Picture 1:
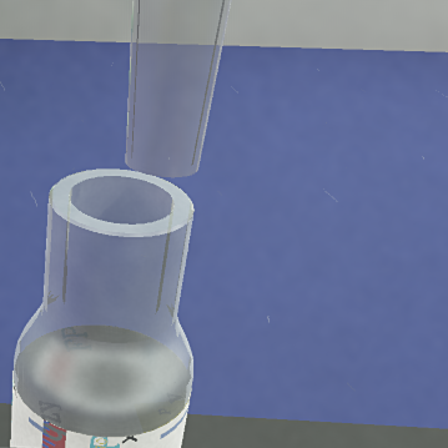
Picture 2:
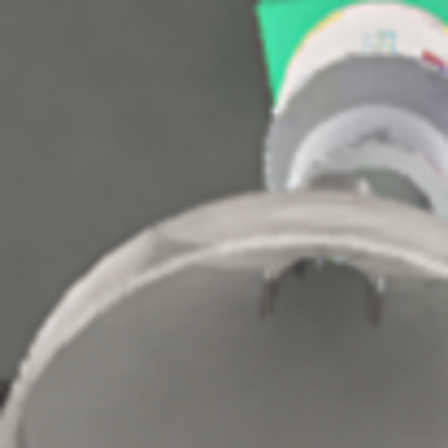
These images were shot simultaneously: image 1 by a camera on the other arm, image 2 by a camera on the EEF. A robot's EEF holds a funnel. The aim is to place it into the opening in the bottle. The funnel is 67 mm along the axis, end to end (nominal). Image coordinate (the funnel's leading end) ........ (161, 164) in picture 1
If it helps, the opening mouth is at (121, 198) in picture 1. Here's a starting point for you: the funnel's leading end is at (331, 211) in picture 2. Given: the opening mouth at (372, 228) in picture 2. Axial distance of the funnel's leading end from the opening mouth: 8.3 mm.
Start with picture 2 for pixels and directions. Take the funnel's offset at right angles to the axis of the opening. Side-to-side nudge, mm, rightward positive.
5.1 mm
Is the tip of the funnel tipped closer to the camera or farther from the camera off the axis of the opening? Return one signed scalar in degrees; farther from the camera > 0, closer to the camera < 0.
-5
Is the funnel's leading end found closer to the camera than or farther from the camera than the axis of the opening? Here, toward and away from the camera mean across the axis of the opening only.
closer
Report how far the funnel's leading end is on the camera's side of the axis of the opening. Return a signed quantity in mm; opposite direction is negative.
4.4
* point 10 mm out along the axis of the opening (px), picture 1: (128, 137)
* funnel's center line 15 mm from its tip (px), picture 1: (174, 58)
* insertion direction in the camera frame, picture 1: [-0.09, 0.82, 0.56]
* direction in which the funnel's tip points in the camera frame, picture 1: [-0.09, 0.87, 0.48]
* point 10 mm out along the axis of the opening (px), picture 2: (370, 253)
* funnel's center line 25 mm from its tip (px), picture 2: (321, 301)
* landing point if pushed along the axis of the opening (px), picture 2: (334, 192)
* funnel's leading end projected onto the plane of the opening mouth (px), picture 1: (154, 215)
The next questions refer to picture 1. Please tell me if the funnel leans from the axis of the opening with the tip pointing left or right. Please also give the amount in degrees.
1° right
